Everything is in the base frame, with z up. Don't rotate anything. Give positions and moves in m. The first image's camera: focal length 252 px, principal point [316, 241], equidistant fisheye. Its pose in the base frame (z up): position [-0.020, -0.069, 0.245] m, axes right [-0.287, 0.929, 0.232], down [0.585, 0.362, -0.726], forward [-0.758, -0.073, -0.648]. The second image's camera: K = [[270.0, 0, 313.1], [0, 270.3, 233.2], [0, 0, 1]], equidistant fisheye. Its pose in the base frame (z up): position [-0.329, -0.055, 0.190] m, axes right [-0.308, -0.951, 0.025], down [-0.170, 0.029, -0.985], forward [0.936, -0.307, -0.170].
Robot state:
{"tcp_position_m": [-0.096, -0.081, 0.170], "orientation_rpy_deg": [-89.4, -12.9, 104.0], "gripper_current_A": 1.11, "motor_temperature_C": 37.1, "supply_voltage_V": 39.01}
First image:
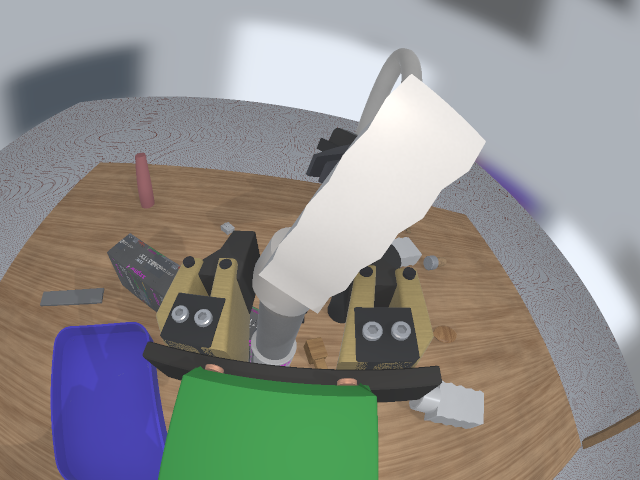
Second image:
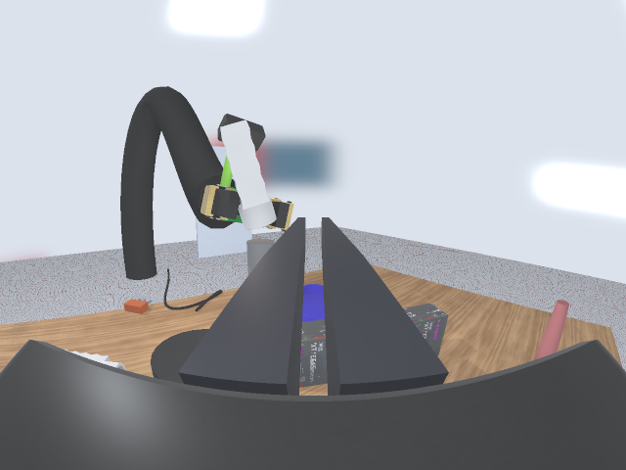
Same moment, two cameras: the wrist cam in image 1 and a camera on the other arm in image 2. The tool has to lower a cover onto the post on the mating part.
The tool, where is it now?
[-0.096, -0.081, 0.170]

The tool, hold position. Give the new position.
[-0.096, -0.081, 0.170]

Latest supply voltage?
39.01 V
